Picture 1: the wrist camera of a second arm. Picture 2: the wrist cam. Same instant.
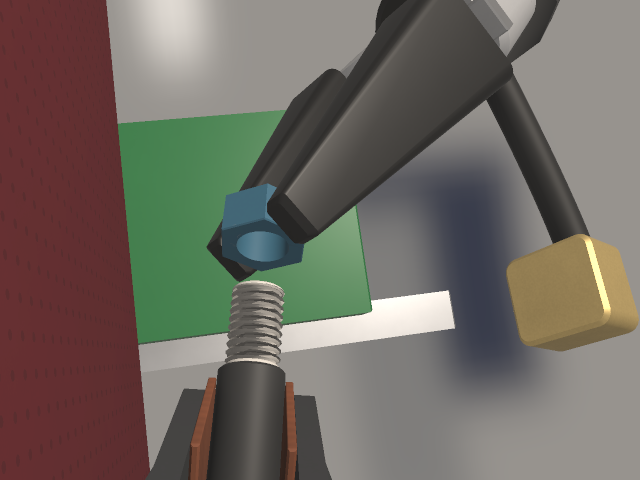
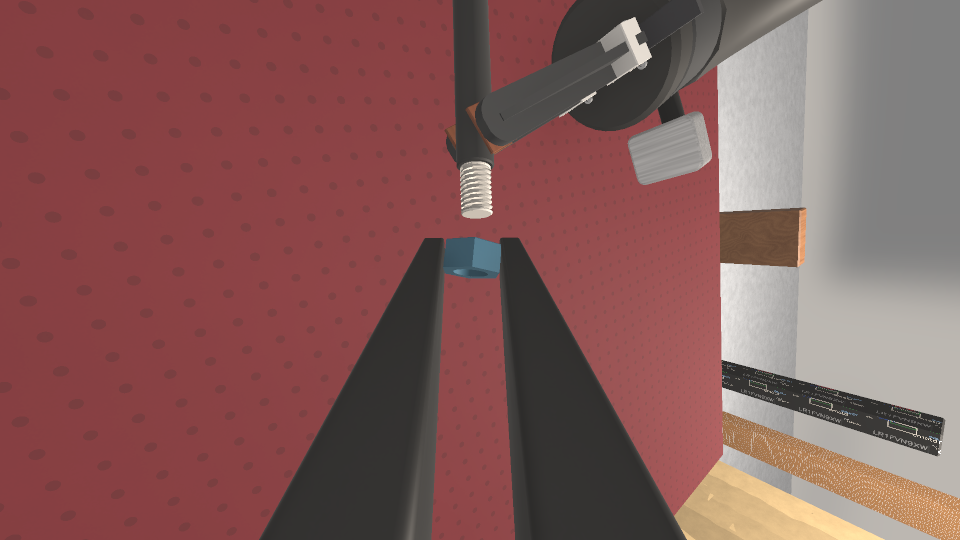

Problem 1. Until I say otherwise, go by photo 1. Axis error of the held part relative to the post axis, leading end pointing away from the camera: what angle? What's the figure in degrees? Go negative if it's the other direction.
-8
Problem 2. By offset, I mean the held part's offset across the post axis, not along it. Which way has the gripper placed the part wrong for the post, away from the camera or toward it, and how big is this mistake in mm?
Away from the camera, 2 mm.
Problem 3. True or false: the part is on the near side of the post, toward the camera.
False
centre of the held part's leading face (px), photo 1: (262, 246)
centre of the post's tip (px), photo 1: (258, 290)
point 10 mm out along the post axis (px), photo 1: (261, 250)
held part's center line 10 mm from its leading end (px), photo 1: (265, 213)
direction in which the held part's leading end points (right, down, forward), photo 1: [-0.02, 0.81, -0.58]
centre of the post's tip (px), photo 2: (476, 214)
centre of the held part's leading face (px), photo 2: (473, 245)
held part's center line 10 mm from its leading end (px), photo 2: (470, 272)
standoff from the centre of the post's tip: 12 mm
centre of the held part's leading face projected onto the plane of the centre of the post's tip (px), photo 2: (472, 213)
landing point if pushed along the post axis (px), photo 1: (259, 293)
